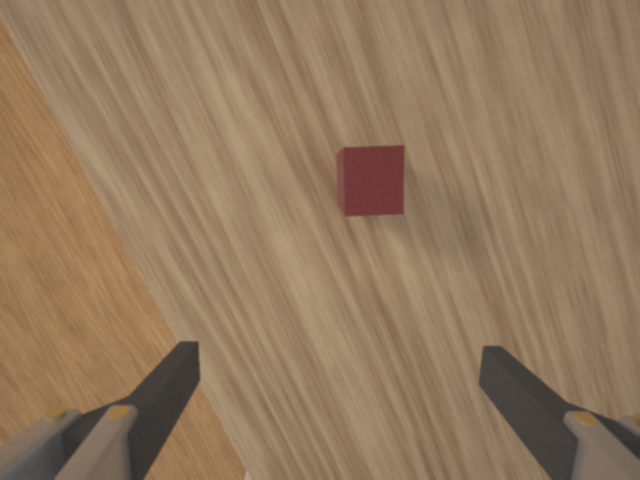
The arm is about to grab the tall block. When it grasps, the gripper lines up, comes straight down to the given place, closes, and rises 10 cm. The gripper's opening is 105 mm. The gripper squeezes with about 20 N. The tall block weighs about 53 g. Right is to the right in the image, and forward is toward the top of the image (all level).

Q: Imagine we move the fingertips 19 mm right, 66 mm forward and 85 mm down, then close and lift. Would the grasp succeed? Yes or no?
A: Yes

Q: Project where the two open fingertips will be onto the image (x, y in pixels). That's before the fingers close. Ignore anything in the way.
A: (274, 177) and (455, 181)

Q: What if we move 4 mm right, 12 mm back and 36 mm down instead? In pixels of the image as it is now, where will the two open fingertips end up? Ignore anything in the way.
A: (234, 343) and (452, 346)

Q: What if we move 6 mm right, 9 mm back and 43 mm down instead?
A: (242, 331) and (450, 334)

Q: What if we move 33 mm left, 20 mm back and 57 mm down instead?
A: (176, 339) and (368, 342)

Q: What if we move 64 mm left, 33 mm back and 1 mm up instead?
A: (38, 439) and (309, 443)

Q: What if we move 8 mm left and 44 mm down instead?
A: (212, 313) and (423, 317)

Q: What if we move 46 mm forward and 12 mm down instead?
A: (202, 233) and (476, 238)

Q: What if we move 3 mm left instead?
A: (192, 361) and (473, 365)

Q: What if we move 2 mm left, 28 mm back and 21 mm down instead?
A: (214, 392) and (448, 396)
